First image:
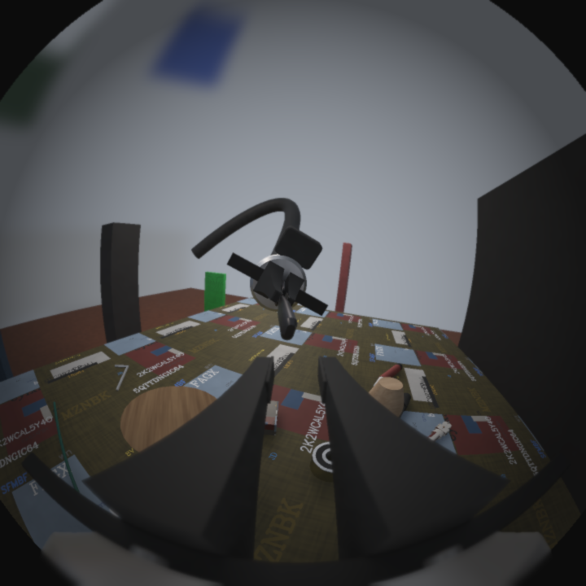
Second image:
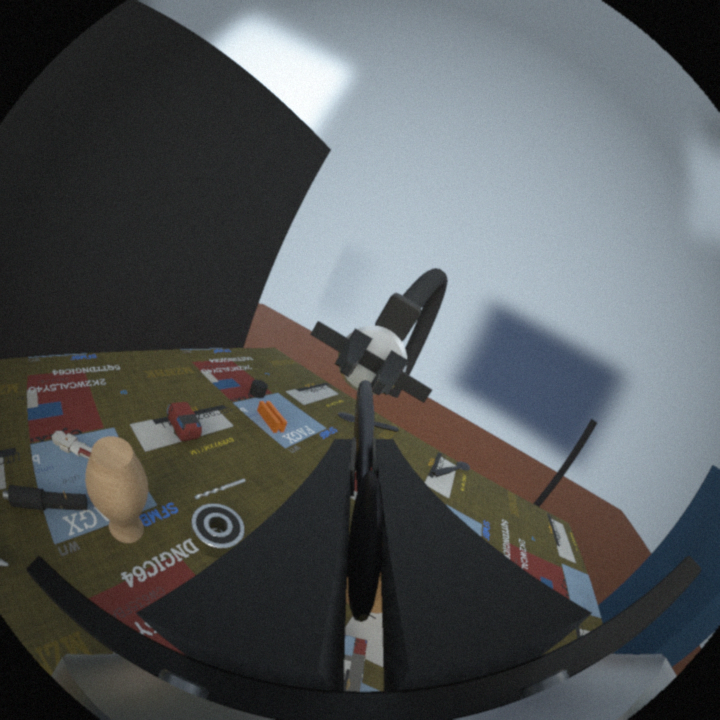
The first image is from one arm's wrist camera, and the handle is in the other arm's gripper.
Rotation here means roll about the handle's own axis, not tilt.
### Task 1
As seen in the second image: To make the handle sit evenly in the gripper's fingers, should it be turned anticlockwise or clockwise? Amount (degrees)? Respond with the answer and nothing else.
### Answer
anticlockwise, 11°

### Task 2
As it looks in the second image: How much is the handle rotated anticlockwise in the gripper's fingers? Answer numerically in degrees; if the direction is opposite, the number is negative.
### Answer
-11

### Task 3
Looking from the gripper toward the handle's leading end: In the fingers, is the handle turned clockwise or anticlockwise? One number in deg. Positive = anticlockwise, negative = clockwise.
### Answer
-11
